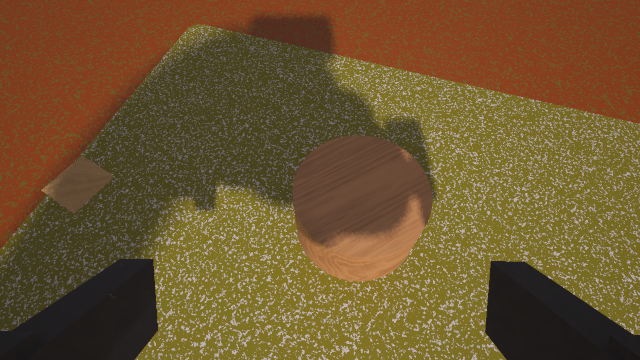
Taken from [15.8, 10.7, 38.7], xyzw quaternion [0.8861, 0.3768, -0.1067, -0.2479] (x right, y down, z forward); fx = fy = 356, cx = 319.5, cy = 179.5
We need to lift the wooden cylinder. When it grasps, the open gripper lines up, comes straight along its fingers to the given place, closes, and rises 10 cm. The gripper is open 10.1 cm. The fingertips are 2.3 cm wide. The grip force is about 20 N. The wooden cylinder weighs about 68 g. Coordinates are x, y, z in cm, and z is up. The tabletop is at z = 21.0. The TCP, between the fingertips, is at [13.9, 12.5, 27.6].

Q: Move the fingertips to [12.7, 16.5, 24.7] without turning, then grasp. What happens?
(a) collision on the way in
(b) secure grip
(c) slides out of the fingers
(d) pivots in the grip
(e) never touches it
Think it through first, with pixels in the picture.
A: Open fingertips: [251, 223] and [486, 225]
Their height above the table: 3.7 cm
Way in: clear.
The fingers overlap it by 0.8 cm from their tips.
They meet a corner or a slope.
That's too steep for friction to hold.
Answer: c
